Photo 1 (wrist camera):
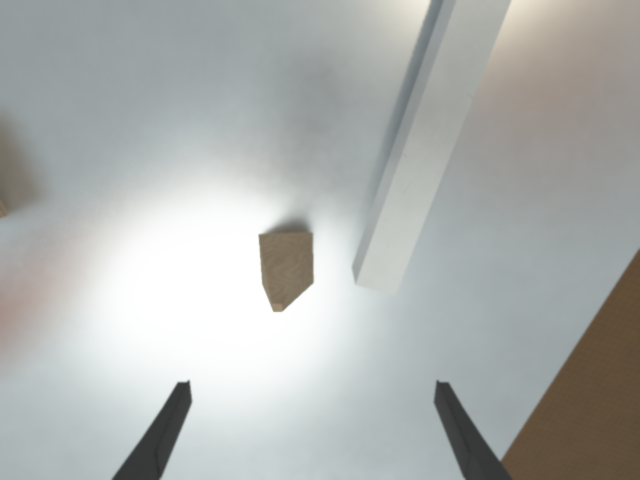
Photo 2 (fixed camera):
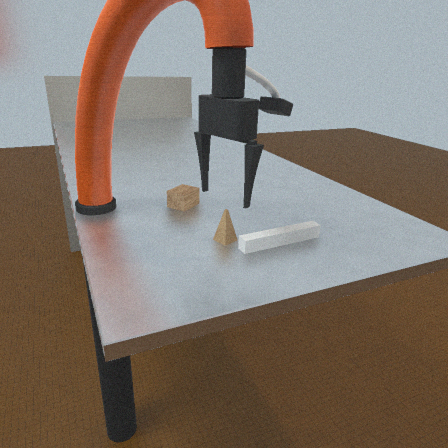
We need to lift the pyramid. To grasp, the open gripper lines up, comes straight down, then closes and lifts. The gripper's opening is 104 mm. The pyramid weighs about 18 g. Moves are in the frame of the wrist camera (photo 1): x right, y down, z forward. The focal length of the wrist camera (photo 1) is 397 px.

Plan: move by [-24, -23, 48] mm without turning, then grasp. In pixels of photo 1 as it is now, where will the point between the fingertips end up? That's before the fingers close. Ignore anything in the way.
[270, 315]

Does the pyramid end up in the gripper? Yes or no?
No
